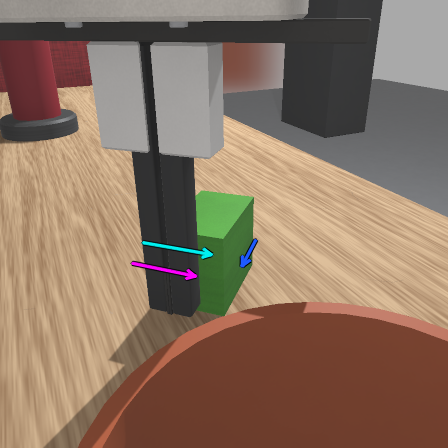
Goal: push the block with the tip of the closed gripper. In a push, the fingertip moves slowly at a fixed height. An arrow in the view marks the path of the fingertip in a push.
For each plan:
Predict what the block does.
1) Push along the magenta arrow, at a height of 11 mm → It slides, and turns counterclockwise by about 25° (seen from above).
